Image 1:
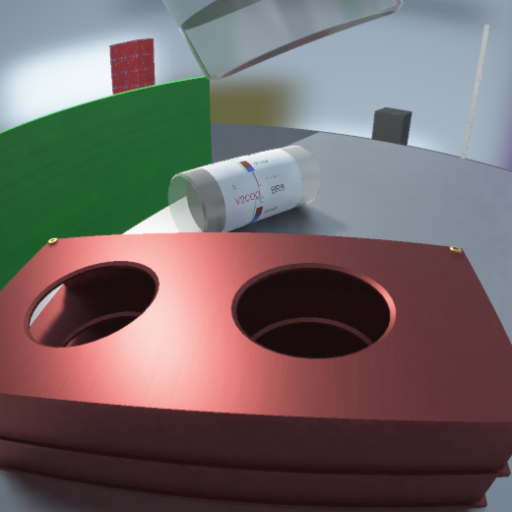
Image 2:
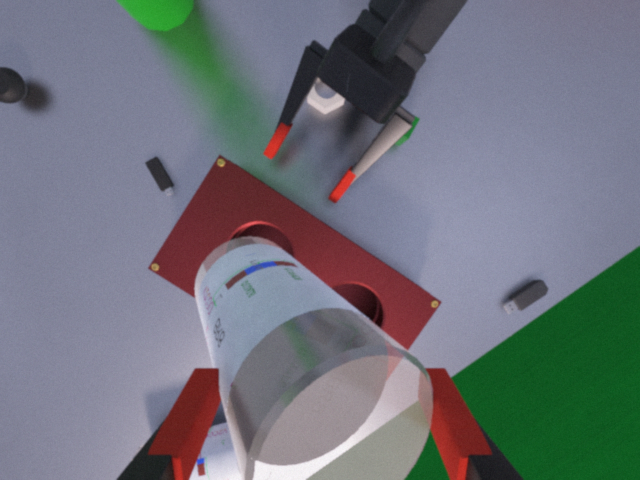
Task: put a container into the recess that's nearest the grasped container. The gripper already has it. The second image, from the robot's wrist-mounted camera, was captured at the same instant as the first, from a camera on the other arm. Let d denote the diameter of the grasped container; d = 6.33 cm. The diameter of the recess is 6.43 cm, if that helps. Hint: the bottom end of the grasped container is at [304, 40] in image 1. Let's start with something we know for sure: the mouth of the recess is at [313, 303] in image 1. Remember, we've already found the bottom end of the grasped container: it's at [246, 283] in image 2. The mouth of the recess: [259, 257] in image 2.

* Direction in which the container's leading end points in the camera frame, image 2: [-0.42, -0.24, 0.88]
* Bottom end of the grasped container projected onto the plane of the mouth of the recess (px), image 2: [268, 260]

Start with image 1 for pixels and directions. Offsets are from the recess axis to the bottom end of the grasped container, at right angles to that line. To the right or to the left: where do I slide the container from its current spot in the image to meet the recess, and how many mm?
To the right, 8.1 mm

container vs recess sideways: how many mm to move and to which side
8.1 mm, right

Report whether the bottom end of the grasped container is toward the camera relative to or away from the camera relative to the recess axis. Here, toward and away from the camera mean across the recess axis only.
Toward

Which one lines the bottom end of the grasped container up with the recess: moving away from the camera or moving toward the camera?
Away
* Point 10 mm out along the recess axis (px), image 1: [315, 282]
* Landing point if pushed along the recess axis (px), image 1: [294, 305]

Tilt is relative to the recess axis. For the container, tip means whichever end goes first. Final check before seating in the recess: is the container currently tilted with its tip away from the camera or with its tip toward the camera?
It is tilted with its tip 5° away from the camera.

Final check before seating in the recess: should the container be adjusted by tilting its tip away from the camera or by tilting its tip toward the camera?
It should be adjusted by tilting its tip 5° toward the camera.
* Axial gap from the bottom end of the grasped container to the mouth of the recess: 101.5 mm
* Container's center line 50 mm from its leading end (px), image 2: [269, 318]
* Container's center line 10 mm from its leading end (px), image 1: [291, 12]

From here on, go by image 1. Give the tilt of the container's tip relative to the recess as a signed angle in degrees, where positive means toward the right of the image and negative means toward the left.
+25°

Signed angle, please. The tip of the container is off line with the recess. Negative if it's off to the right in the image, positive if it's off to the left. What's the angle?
-25°

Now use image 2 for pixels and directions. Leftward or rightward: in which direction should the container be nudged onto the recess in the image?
Leftward
